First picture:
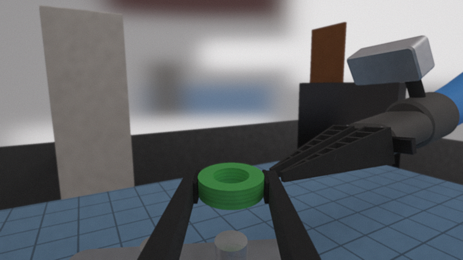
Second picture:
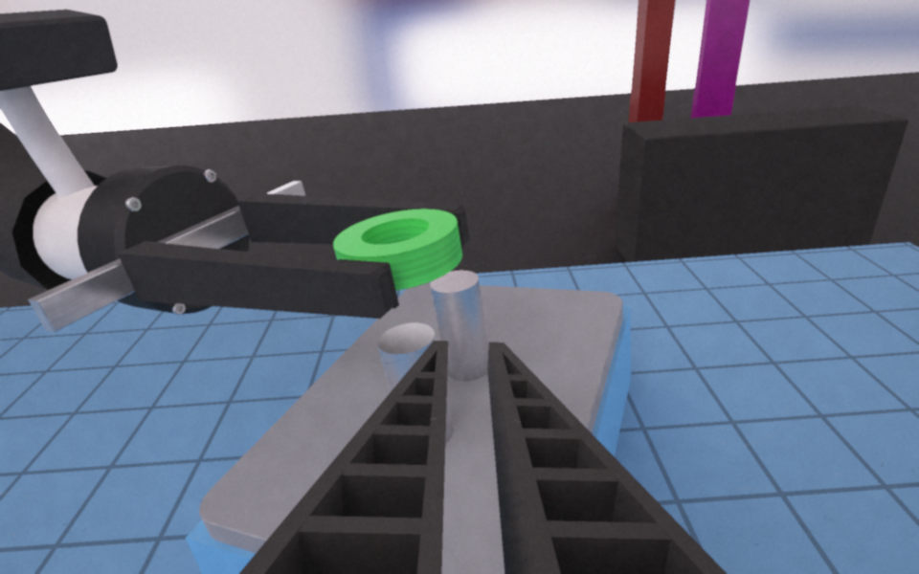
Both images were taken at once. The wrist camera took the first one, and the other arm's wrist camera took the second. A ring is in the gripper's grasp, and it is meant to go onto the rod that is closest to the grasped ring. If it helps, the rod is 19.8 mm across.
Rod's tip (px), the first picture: (231,240)
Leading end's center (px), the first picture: (231,192)
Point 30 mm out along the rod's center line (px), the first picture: (230,194)
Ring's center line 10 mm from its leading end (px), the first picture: (231,177)
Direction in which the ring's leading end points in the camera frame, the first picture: [0.00, 0.97, 0.25]
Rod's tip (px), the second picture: (406,337)
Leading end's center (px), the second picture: (402,264)
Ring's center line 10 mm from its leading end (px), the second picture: (396,234)
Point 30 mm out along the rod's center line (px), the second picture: (388,258)
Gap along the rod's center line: 28.4 mm
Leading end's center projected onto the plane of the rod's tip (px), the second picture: (418,340)
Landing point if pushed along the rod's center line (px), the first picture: (231,234)
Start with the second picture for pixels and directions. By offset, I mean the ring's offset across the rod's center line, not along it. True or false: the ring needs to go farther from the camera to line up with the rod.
True
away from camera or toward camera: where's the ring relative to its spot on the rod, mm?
toward camera, 3.3 mm
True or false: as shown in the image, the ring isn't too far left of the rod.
True
